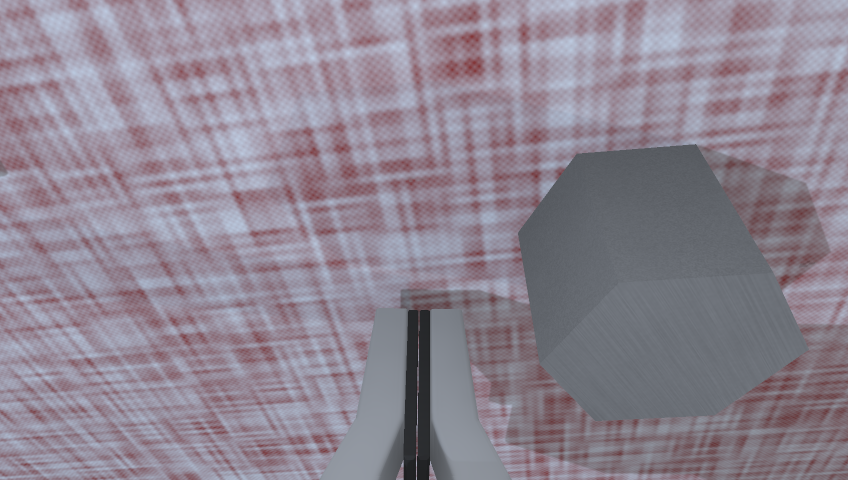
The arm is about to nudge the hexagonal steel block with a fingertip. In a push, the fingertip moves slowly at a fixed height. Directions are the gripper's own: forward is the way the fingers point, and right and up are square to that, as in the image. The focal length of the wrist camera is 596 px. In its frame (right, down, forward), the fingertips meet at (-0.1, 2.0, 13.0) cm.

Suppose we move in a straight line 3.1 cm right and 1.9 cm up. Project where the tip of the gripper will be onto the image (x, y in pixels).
(577, 273)

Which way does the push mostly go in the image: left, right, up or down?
right

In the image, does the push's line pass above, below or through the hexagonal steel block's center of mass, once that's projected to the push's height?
Through it

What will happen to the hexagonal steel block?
It slides along with almost no turn.
